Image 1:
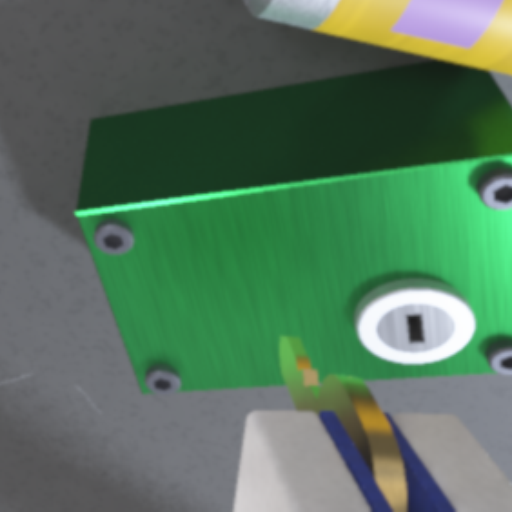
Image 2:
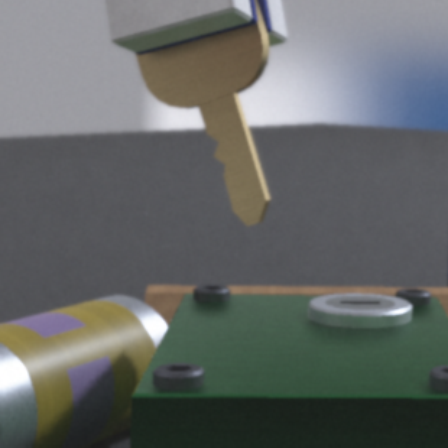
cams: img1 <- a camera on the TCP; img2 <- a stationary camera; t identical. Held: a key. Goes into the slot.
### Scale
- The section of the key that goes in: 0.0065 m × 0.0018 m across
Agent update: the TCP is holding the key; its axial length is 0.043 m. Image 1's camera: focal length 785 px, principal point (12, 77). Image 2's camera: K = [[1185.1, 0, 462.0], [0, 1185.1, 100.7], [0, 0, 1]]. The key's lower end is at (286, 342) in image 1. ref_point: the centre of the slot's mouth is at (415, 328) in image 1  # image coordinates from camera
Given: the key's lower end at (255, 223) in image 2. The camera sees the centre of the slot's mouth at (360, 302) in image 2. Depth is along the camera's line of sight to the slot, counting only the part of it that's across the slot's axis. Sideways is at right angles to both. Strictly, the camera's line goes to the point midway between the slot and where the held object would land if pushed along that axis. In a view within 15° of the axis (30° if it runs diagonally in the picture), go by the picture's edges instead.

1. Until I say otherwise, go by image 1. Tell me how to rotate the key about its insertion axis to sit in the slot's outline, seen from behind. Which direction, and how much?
Counterclockwise, 19 degrees

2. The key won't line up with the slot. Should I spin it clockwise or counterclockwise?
Spin it 19° counterclockwise.

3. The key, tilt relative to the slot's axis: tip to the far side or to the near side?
Far side

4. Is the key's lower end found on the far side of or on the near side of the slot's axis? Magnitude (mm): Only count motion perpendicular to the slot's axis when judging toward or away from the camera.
Near side, 19.4 mm

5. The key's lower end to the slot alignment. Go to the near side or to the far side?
Far side

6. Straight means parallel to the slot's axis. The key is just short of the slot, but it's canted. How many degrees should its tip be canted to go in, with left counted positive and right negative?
-10°

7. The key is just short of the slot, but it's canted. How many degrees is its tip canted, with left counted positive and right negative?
+10°

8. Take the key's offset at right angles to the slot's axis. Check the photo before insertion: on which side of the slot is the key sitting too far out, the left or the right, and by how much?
The left, 19.5 mm

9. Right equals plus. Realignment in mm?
19.5 mm
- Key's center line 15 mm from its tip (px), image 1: (311, 401)
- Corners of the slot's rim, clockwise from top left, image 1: (405, 314), (421, 313), (424, 342), (409, 343)
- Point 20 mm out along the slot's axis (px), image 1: (449, 433)
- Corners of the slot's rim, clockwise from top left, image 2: (340, 301), (379, 301), (380, 304), (340, 303)
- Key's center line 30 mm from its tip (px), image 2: (201, 47)
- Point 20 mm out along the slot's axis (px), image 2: (364, 191)
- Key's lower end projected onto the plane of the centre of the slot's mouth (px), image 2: (251, 326)
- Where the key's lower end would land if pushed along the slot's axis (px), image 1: (274, 263)

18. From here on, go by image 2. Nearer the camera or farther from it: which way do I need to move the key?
Farther from it.

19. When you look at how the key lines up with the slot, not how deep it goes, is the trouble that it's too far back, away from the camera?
No
